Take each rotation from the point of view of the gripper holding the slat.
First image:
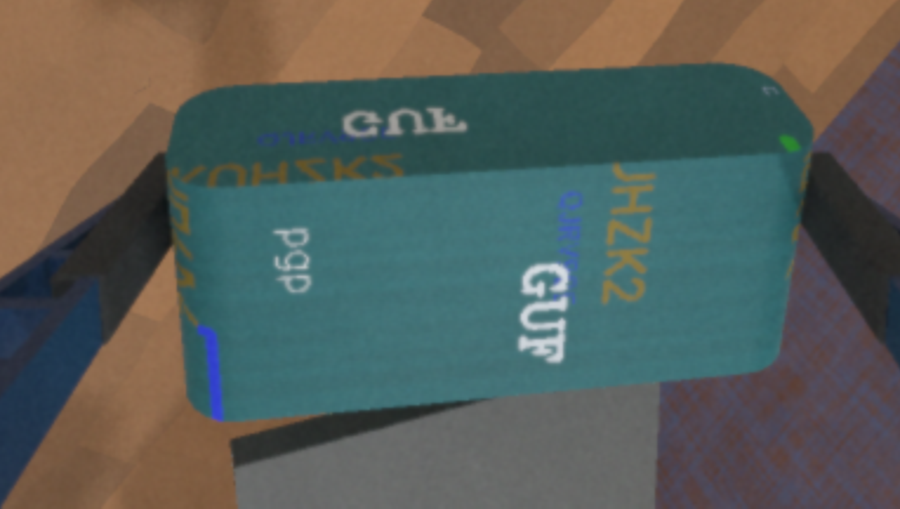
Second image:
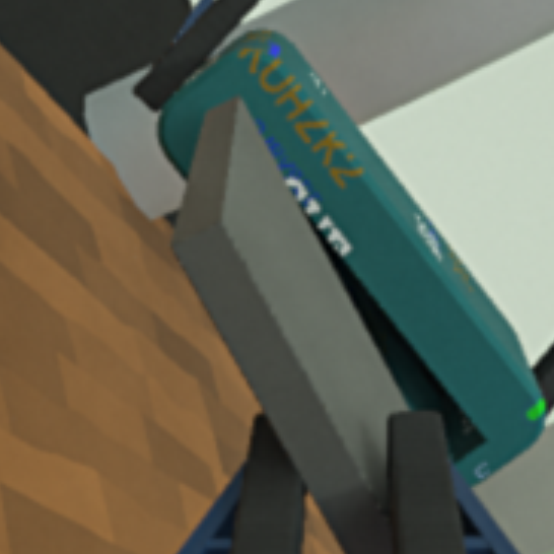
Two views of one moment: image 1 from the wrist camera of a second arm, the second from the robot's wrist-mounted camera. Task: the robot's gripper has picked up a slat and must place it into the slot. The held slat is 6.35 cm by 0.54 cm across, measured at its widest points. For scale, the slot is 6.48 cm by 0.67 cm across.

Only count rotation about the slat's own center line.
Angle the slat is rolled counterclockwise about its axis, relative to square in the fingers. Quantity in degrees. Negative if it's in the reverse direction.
27
